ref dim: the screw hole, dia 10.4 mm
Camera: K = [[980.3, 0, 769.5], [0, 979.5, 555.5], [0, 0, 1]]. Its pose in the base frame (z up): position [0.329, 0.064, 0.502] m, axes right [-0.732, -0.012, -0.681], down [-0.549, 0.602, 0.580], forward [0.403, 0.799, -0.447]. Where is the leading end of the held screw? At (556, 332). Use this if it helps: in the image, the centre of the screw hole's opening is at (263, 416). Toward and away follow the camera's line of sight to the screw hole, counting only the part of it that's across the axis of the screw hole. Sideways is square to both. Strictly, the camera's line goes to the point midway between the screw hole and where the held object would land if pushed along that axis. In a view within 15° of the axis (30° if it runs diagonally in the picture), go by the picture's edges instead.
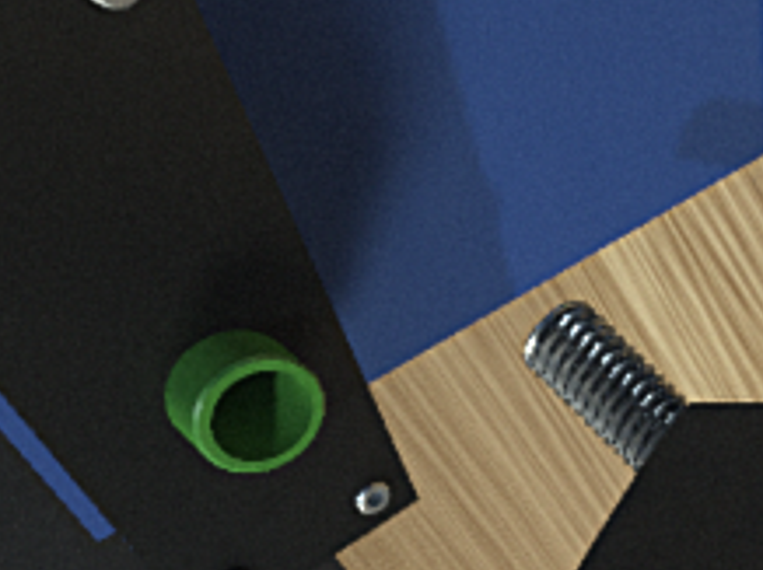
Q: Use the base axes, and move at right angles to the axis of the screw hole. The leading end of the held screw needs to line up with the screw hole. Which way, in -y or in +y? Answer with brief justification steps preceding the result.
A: Move down in the image ≈ 26.0 mm, along [-0.02, 0.43, 0.90]
Move away from the camera ≈ -13.8 mm, along [-0.05, 0.90, -0.43]
y: 26.0 × 0.43 + -13.8 × 0.9 = -1.2 mm
Answer: -y
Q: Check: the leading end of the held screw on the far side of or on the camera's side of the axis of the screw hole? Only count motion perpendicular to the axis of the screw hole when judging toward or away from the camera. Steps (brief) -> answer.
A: Leading end at (556, 332), screw hole at (263, 416)
Gap along the axis ≈ 10.6 mm
Pushed straight in, it lands at (498, 294)
Its miss has a component of 105.3 px away from the camera
Scale that way ≈ 7.64 px/mm
Offset = 105.3 / 7.64 = 13.8 mm
Answer: far side
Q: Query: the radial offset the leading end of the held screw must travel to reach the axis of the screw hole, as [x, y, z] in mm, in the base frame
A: [0.1, -1.3, 29.4]
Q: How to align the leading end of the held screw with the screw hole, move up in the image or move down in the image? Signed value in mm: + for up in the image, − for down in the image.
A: -26.0
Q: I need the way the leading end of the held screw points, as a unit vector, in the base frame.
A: [0.96, -0.28, 0.01]
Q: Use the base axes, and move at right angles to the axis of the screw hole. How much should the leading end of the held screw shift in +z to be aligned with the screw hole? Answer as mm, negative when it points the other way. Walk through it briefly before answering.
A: Move down in the image ≈ 26.0 mm, along [-0.02, 0.43, 0.90]
Move away from the camera ≈ -13.8 mm, along [-0.05, 0.90, -0.43]
z: 26.0 × 0.9 + -13.8 × -0.43 = 29.3 mm
Answer: 29.3
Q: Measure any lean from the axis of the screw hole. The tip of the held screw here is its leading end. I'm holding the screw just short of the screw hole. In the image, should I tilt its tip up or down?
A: Down
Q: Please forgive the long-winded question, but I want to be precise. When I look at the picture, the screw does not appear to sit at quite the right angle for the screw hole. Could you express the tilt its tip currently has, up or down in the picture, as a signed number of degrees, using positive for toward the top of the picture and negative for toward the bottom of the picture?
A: +8°
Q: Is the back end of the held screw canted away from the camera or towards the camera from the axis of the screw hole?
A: away
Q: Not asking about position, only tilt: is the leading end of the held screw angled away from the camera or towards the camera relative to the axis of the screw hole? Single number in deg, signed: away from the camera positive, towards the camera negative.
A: -18
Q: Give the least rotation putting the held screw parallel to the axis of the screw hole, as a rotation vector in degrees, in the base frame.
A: [0, 0, 19]
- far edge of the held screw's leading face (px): (569, 346)
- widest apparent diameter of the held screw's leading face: 86 px
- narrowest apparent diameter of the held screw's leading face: 40 px
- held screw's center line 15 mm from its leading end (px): (648, 423)
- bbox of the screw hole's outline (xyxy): [210, 370, 312, 461]
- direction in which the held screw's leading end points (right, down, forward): [-0.70, -0.69, 0.16]
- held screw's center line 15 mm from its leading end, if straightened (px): (647, 392)
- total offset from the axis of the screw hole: 29.4 mm
